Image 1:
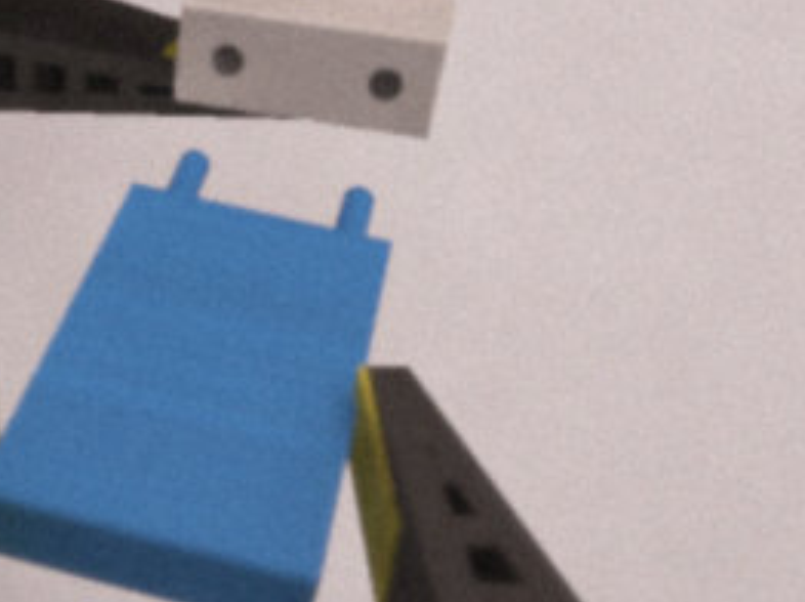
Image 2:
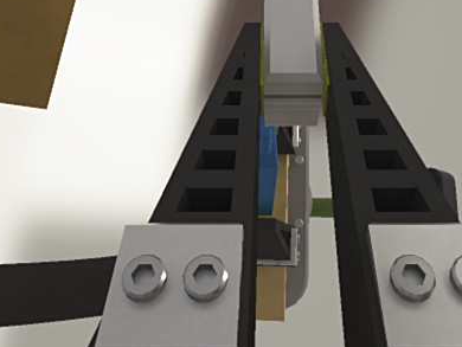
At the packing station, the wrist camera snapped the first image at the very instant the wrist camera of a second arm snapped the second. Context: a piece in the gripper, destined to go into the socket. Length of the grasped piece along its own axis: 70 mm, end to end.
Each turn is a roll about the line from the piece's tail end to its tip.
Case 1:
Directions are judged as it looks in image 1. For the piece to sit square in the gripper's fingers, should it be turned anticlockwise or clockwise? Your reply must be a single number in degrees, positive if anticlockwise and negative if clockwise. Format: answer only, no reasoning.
4.7
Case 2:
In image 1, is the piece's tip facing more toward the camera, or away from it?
away
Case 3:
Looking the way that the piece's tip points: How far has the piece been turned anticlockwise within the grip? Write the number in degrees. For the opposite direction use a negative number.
-4.7
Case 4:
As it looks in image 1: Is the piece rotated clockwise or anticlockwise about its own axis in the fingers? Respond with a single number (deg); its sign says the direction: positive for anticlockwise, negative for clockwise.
-4.7
